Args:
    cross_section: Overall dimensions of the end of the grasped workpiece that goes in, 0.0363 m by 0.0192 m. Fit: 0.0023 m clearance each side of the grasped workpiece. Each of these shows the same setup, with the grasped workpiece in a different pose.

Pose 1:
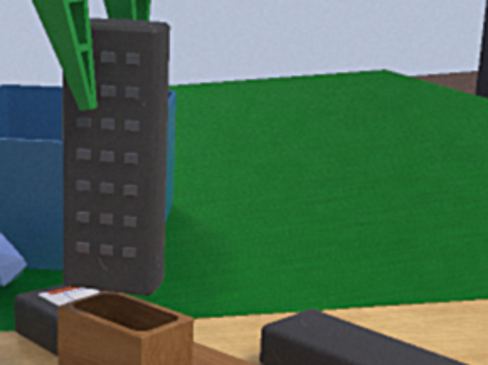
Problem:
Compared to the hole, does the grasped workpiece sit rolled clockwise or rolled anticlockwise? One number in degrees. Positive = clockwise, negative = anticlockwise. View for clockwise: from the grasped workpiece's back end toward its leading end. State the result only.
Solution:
-29
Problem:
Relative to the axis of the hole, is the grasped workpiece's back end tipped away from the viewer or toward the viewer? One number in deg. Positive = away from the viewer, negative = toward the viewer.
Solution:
0
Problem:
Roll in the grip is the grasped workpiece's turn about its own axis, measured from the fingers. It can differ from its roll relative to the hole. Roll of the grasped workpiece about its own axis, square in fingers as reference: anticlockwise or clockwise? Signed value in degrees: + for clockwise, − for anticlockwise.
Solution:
-20
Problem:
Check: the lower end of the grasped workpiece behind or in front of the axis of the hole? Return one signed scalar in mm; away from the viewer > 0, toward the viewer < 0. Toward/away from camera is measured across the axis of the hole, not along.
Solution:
0.0
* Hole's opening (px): (125, 311)
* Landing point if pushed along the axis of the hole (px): (113, 311)
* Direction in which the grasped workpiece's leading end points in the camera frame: [-0.01, 0.93, 0.37]
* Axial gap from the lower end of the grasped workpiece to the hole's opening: 11.2 mm

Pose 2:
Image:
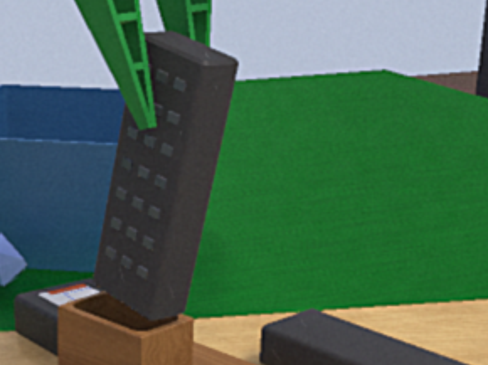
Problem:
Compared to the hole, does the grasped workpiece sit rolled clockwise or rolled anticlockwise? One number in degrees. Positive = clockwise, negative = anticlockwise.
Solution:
+3
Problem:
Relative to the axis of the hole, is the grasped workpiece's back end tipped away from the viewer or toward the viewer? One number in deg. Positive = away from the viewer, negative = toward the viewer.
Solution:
-4
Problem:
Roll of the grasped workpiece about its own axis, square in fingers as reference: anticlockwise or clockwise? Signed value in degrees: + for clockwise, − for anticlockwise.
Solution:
+3
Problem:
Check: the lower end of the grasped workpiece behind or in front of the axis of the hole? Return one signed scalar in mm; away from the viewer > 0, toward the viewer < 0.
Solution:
-4.3
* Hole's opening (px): (125, 311)
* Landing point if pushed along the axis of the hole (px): (137, 315)
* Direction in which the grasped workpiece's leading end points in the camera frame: [-0.17, 0.88, 0.43]
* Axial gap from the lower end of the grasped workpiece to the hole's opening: 7.0 mm

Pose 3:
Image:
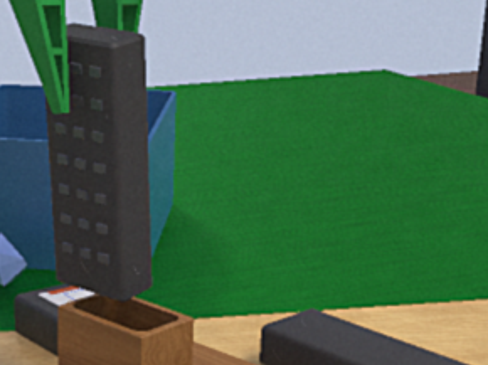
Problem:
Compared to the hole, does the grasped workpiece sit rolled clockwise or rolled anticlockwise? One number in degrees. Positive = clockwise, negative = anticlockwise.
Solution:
-5
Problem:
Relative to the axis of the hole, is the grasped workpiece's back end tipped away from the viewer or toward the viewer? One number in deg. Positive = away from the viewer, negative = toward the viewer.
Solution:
-5
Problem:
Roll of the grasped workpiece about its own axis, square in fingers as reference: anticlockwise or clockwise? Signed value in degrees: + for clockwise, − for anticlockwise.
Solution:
-6
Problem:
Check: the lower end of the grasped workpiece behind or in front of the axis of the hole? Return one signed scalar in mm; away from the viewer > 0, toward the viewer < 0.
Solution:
+8.9
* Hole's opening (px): (125, 311)
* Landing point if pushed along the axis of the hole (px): (103, 303)
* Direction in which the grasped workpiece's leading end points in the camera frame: [0.03, 0.90, 0.44]
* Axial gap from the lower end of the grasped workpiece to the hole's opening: 7.8 mm

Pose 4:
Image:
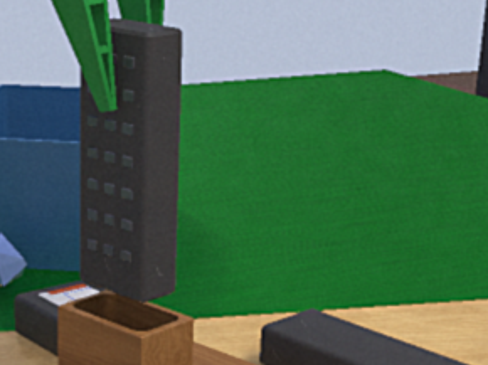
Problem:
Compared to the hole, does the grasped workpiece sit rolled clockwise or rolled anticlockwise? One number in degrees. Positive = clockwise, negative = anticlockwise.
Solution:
0
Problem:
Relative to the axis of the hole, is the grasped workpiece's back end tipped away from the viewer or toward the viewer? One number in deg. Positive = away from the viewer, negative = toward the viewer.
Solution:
0
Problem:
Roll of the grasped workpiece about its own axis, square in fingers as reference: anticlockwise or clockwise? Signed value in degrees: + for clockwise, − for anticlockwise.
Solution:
+10
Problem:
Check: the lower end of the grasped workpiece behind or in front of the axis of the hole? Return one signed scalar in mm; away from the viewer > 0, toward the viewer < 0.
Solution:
-0.4
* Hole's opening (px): (125, 311)
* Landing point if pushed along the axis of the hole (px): (126, 312)
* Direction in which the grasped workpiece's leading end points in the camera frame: [-0.01, 0.93, 0.37]
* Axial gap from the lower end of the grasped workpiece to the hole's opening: 10.4 mm

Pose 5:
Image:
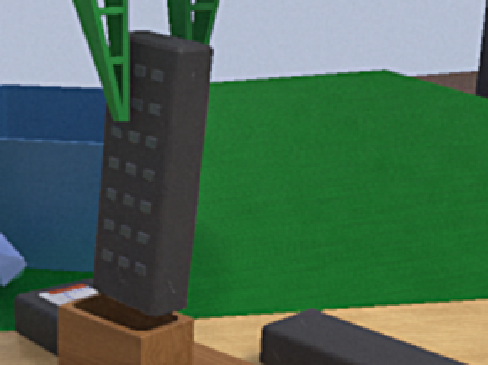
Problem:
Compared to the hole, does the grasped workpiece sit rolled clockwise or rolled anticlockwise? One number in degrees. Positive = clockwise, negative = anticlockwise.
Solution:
+2
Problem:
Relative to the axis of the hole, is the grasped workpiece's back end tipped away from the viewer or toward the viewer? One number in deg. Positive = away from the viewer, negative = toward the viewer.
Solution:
0
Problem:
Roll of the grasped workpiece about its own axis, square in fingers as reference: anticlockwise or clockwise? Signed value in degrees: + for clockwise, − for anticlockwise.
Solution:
-15
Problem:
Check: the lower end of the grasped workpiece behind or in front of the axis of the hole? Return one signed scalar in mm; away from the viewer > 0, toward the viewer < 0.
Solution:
-4.1
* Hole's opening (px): (125, 311)
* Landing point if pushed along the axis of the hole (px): (138, 315)
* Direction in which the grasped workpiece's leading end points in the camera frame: [-0.08, 0.93, 0.37]
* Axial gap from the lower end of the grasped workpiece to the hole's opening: 6.5 mm
